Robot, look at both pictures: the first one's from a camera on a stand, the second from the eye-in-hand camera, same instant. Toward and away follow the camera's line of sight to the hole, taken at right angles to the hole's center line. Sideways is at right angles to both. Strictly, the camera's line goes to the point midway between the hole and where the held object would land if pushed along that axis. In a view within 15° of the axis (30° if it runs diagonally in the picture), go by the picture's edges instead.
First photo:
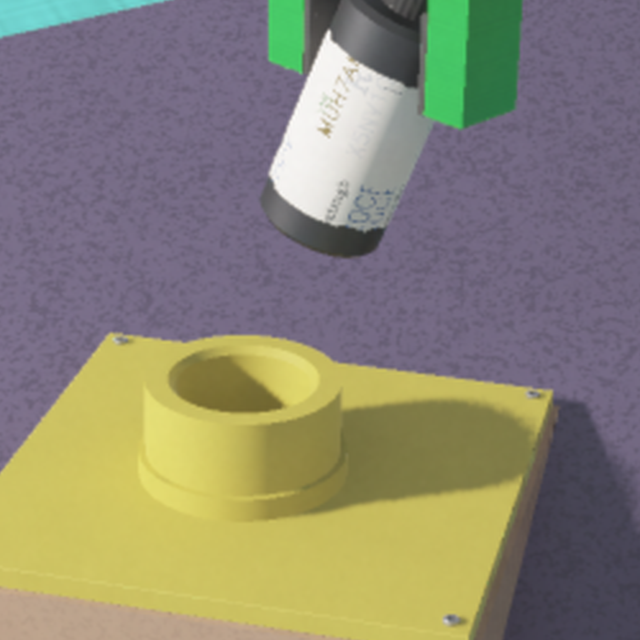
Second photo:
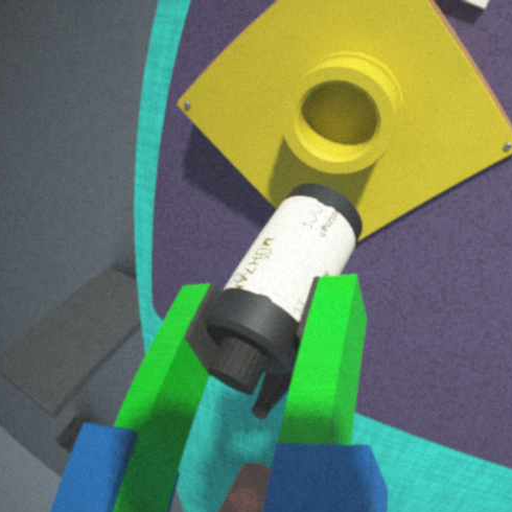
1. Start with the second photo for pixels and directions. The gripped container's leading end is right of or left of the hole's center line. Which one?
right
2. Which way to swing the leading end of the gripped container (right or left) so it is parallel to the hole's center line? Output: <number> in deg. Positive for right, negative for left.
-8
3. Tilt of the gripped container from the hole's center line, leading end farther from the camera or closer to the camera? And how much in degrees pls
19° closer
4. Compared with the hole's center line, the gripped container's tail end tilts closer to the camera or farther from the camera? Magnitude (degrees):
19° farther
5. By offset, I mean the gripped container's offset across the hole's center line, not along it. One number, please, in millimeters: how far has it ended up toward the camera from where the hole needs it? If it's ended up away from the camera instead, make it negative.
-22.9 mm
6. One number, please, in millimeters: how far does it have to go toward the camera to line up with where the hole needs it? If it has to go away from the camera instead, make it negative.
+22.9 mm
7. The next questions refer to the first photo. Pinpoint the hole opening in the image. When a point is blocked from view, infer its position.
(243, 378)
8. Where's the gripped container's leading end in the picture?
(317, 225)
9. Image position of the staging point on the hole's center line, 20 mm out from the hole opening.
(243, 312)
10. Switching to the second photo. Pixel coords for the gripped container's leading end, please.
(326, 212)
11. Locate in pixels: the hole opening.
(336, 122)
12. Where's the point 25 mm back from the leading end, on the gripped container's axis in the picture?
(298, 256)
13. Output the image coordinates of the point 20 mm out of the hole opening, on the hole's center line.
(327, 137)
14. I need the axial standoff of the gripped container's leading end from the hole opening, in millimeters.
38.1
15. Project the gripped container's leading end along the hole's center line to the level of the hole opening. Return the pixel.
(342, 172)
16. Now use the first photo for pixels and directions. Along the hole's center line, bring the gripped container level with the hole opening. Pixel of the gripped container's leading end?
(314, 350)
